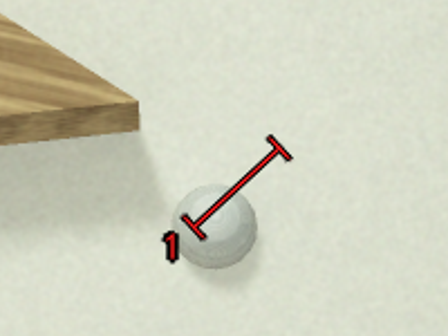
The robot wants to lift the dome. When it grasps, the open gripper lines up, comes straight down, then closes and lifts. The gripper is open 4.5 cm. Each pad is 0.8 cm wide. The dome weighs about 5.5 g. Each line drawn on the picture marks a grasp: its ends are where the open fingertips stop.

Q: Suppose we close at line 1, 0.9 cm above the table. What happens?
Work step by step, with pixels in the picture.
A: Open fingertips: (193, 227) and (279, 148)
Way in: a finger hits the dome at (198, 229).
Answer: A finger hits the dome on the way in.
